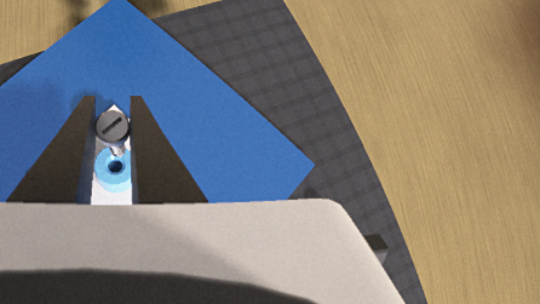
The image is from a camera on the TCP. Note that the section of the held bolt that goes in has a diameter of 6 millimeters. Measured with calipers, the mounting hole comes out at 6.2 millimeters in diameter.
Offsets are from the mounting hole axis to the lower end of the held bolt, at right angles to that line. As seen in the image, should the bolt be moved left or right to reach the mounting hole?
Left
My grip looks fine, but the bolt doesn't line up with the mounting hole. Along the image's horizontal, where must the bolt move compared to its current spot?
To the left of it.
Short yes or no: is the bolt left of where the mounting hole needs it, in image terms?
No
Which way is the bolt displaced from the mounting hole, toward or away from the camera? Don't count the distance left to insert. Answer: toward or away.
toward
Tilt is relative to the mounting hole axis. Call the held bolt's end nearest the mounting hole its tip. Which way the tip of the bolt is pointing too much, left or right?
It points too much to the right.
